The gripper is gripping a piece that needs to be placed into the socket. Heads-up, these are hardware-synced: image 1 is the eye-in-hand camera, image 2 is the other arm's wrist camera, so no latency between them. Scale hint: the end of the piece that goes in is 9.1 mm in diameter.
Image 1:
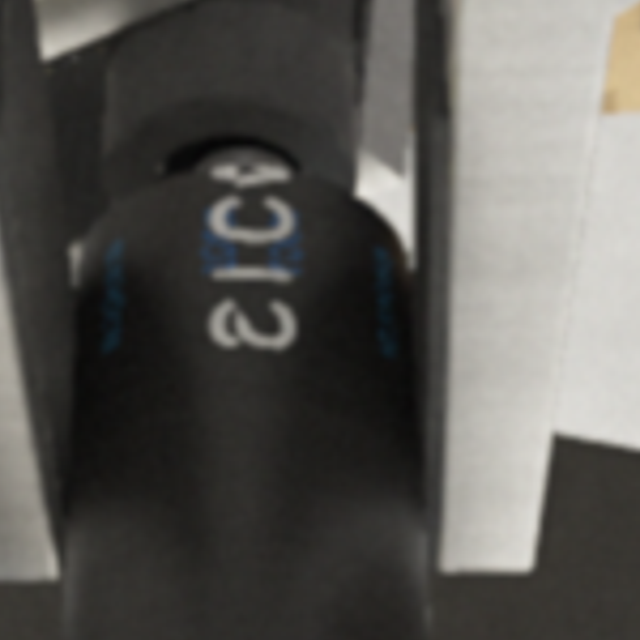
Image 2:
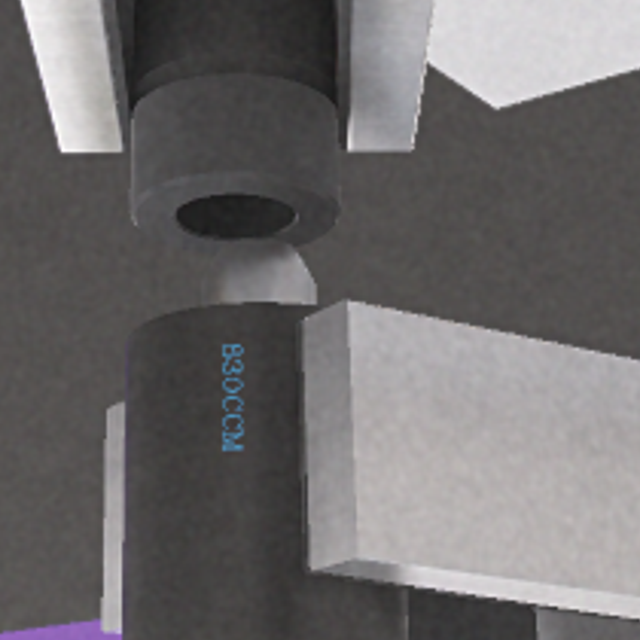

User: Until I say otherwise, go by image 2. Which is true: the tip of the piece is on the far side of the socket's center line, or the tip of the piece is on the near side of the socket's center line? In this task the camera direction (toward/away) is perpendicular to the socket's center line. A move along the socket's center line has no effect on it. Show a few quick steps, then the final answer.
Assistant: Image 2: tip at (257, 252), socket at (235, 218)
Image 1: tip at (242, 181), socket at (230, 184)
Let g be the gap along the axis, d the offset away from image 2's camera, and s the offset to the right in image 2
s ≈ 1.7 mm
In image 2 it looks 2.7 mm out along the axis: 0.93 g + 0.38 d = 2.7
In image 1 it looks 0.8 mm across the axis (right is positive): 0.8 d - 0.6 s = 0.8
Solving: g = 2.0 mm, d = 2.3 mm
Final answer: Far side
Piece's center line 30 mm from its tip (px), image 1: (245, 577)
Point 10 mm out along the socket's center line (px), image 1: (230, 305)
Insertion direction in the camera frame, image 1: [0.04, -0.79, 0.62]
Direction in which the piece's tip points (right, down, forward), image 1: [0.03, -0.78, 0.63]
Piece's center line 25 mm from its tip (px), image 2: (263, 571)
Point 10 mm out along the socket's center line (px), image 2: (236, 339)
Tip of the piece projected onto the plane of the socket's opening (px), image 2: (256, 229)
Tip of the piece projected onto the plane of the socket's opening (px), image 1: (242, 157)
